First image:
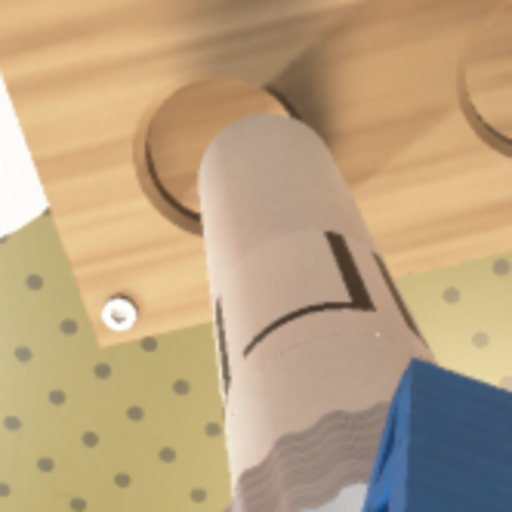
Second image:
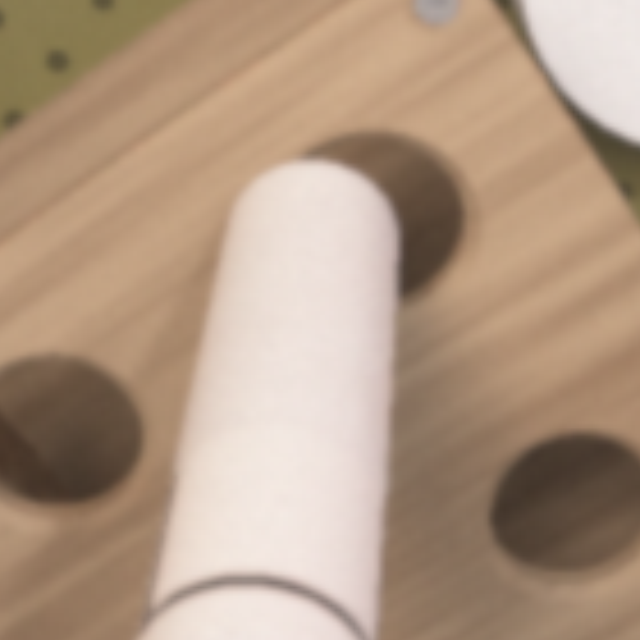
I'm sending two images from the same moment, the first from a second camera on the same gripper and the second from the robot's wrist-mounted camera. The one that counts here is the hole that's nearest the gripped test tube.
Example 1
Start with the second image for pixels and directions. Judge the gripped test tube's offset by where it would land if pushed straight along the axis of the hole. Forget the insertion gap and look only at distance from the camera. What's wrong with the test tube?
Too close to the camera.
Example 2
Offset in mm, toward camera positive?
2 mm
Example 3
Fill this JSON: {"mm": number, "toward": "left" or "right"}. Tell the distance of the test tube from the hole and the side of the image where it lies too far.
{"mm": 7, "toward": "left"}
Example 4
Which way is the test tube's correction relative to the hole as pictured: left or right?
Right
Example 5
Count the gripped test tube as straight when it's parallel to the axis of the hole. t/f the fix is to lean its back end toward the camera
true
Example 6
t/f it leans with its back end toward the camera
false
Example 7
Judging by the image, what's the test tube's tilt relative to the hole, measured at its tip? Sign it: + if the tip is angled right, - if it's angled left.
8°
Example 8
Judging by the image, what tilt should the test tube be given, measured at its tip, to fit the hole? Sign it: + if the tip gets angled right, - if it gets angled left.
-8°
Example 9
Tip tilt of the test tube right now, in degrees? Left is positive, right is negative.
-8°
